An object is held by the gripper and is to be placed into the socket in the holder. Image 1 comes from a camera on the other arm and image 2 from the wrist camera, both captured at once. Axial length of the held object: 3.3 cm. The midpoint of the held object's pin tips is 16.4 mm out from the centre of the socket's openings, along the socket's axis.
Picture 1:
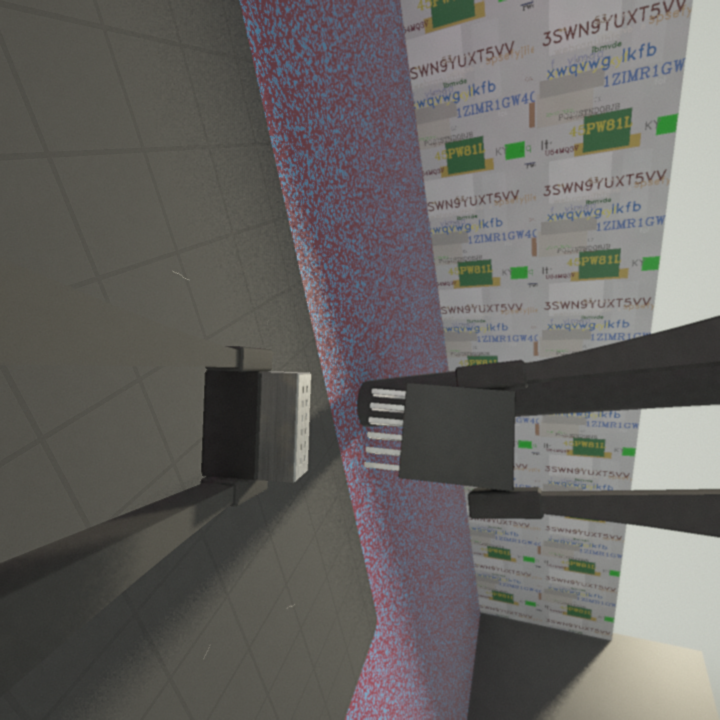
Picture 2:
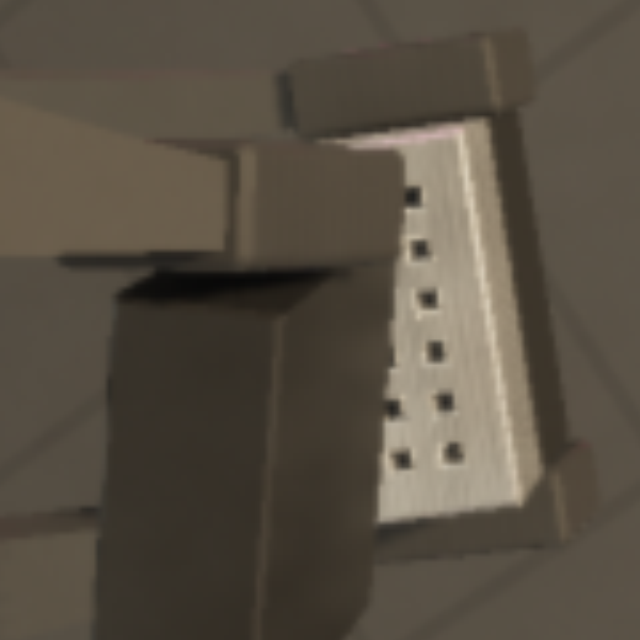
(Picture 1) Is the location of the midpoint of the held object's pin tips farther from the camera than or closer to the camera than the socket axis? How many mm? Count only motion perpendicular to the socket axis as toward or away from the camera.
Farther, 0.1 mm

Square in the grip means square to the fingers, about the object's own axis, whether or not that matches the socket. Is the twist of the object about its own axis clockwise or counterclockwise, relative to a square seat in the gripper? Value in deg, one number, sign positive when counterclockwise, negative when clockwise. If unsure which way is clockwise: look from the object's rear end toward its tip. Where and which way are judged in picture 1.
-5

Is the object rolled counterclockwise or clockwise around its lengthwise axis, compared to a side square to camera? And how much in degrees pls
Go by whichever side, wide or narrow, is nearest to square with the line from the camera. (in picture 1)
Clockwise, 6°

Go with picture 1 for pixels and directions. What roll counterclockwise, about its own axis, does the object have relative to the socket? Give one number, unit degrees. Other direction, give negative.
-14
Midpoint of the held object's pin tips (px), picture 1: (369, 428)
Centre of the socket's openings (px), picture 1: (303, 424)
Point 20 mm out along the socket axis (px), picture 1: (384, 429)
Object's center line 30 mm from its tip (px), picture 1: (496, 440)
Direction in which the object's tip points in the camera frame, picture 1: [-0.99, -0.07, 0.15]
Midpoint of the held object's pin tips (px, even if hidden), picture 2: (351, 374)
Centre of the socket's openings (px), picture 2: (405, 330)
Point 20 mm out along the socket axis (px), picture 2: (334, 387)
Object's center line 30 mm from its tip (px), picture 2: (202, 516)
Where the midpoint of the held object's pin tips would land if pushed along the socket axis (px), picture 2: (407, 329)
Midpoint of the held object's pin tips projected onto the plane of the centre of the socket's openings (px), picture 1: (303, 424)
